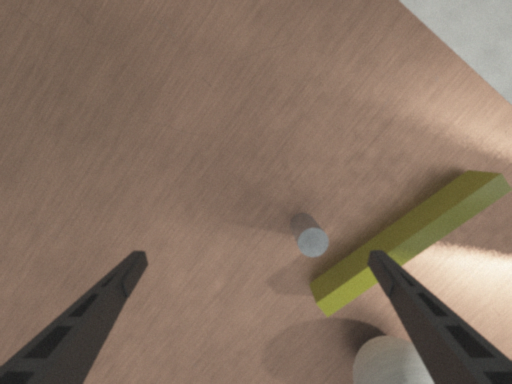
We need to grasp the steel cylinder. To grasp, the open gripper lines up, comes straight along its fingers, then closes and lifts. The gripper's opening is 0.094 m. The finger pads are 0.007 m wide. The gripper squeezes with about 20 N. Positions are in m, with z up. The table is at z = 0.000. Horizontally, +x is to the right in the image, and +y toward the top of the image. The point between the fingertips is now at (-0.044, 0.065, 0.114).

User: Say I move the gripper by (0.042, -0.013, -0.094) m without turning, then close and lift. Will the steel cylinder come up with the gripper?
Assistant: Yes.
